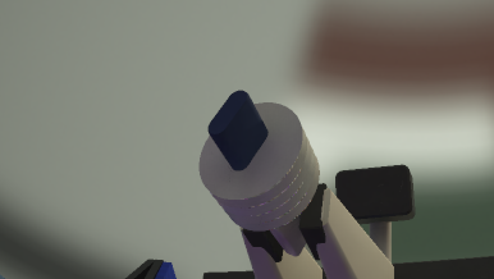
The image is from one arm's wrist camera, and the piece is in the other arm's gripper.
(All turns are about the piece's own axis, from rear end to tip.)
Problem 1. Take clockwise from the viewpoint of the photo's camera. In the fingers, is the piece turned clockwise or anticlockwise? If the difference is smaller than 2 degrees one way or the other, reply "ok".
Clockwise

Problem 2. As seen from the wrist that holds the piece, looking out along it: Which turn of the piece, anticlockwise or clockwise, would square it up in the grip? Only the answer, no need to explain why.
Clockwise

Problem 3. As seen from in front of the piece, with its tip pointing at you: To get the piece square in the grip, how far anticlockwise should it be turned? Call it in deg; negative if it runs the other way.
+26
